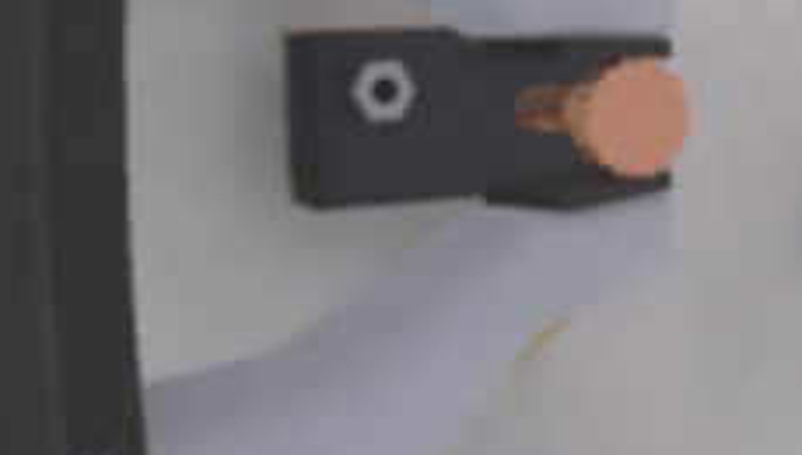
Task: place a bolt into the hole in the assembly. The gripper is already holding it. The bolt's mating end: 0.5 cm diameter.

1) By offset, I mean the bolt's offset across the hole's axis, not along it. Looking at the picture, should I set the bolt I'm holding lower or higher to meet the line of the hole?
higher
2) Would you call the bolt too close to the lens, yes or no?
Yes
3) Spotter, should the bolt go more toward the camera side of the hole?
No
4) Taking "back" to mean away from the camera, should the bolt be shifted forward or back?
back
